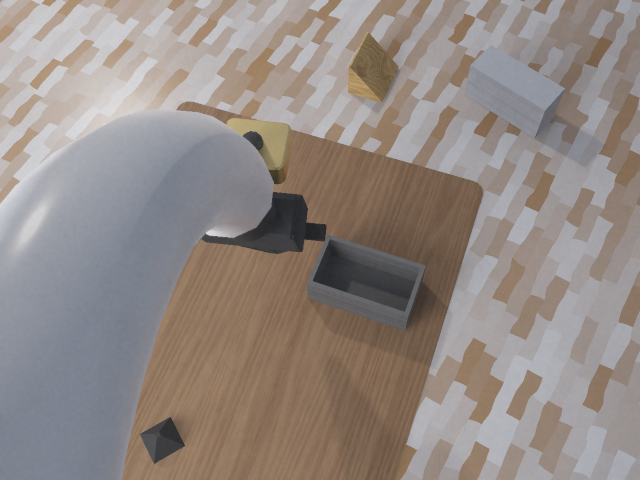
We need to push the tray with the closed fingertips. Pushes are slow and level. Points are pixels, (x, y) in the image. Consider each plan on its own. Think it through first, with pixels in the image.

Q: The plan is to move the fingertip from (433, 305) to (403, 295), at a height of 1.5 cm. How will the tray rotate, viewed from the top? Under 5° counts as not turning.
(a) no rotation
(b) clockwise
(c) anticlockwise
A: Center of mass: (365, 283)
The line of the push goes through the center of mass.
That leaves almost no lever to turn it.
Answer: a

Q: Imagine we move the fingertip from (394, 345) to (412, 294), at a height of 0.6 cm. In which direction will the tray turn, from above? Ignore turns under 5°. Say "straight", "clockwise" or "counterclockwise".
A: Center of mass: (365, 283)
Looking along the push, its line passes 4.3 cm right of the center of mass.
Pushing on the right turns it counterclockwise.
Answer: counterclockwise

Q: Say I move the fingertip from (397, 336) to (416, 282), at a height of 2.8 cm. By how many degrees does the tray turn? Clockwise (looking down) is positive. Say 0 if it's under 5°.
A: Center of mass: (365, 283)
Looking along the push, its line passes 4.3 cm right of the center of mass.
Pushing on the right turns it counterclockwise.
Answer: -34

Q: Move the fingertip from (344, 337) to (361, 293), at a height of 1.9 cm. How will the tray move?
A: Center of mass: (365, 283)
The line of the push goes through the center of mass.
That leaves almost no lever to turn it.
Answer: It slides along with almost no turn.
